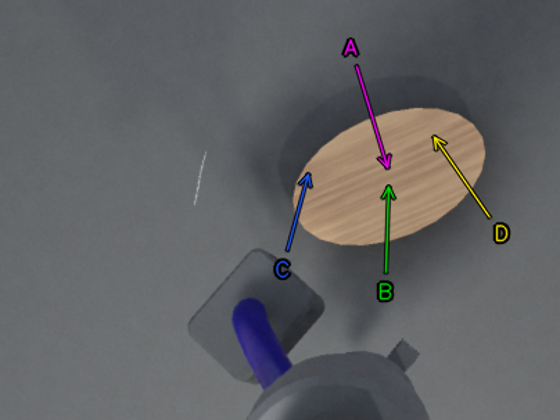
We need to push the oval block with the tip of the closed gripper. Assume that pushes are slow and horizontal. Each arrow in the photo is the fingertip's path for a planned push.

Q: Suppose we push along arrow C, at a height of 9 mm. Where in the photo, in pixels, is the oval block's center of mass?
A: (389, 176)

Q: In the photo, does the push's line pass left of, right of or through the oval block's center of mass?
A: Left of it

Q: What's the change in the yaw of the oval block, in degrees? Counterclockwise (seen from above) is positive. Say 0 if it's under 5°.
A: -24
